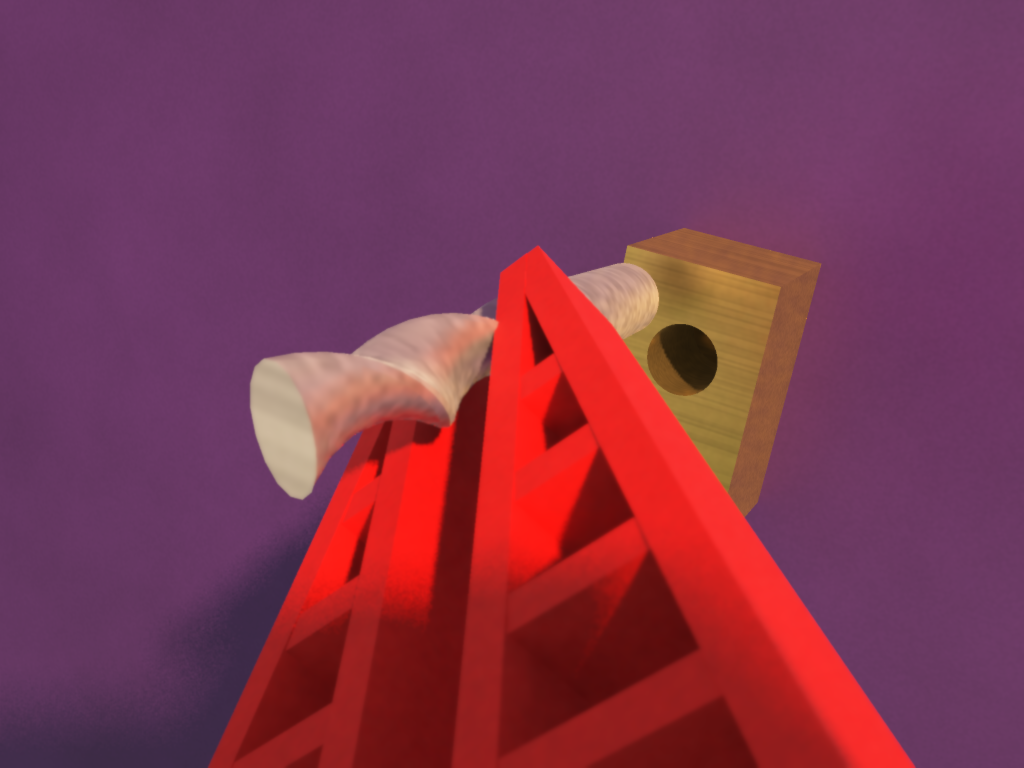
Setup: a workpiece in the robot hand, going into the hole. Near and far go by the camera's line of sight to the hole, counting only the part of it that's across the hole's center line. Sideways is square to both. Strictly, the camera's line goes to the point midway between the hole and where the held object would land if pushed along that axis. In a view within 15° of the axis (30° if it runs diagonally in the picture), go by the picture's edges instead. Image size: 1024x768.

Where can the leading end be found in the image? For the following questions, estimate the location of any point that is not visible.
(625, 298)
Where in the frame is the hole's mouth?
(681, 360)
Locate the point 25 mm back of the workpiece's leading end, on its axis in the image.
(569, 319)
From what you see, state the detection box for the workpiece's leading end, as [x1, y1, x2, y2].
[598, 269, 653, 326]
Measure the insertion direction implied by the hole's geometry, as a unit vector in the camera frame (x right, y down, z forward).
[0.44, -0.21, 0.87]
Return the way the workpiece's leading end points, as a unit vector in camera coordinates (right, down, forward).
[0.34, -0.16, 0.92]
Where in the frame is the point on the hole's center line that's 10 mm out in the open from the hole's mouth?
(658, 374)
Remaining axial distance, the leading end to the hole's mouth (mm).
9.6 mm
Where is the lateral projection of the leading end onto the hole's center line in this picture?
(659, 374)
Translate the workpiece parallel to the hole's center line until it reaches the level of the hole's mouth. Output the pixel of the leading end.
(650, 288)
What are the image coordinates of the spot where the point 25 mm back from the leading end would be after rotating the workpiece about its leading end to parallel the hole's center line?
(547, 330)
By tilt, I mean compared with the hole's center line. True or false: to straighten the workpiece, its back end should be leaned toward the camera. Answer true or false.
false
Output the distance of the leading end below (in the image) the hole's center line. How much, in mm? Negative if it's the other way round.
-11.0
